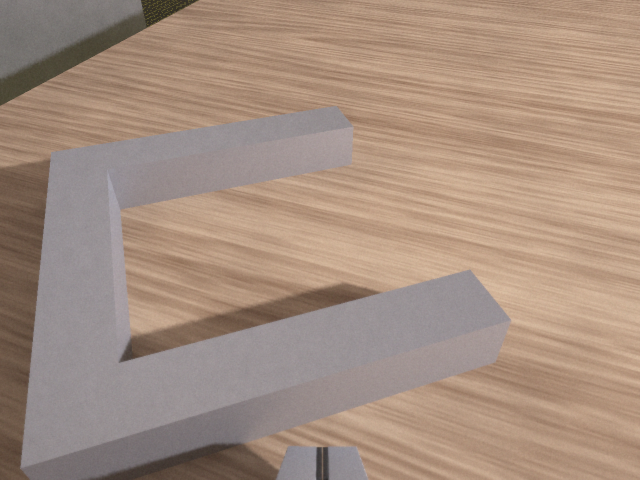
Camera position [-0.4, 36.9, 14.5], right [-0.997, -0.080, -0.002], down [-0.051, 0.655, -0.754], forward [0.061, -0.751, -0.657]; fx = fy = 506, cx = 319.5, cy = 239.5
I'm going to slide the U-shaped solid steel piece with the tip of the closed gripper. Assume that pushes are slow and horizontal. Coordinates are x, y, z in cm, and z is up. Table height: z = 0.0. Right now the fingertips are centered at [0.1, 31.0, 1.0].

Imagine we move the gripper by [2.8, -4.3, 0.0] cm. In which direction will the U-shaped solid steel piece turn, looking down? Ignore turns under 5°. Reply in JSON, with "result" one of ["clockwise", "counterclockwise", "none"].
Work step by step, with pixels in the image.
The push goes from [322, 479] to [248, 341].
In the image, it goes mostly up.
The center of mass is at [199, 250].
The push's line passes through the center of mass.
Pushing up, through the center of mass, slides it with almost no turn.
Answer: {"result": "none"}

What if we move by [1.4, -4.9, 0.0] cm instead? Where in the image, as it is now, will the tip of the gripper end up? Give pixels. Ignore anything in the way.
[292, 329]

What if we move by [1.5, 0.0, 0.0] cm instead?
[266, 474]
